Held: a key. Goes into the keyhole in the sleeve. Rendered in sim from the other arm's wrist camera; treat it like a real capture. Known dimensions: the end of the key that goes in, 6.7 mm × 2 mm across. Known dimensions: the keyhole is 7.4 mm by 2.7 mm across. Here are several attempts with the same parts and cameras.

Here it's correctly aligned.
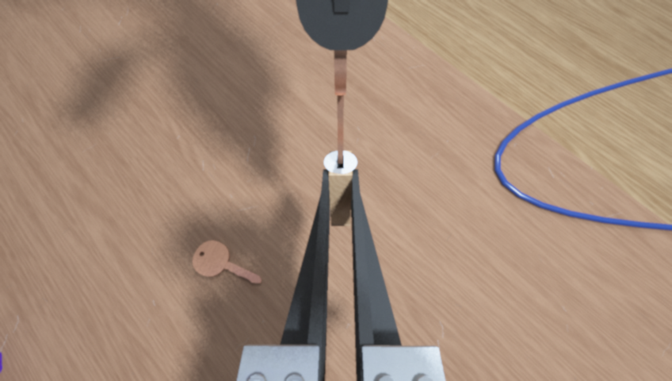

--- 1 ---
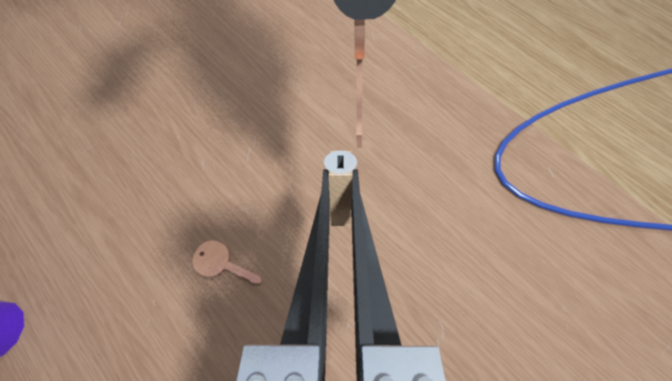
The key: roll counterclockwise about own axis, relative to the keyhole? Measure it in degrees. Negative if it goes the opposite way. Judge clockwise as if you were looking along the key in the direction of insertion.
-3

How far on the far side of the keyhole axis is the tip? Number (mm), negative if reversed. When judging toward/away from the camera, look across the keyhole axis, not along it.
5.8

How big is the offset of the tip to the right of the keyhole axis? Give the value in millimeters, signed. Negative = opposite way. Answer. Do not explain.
7.1

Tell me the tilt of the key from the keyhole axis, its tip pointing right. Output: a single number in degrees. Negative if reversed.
2
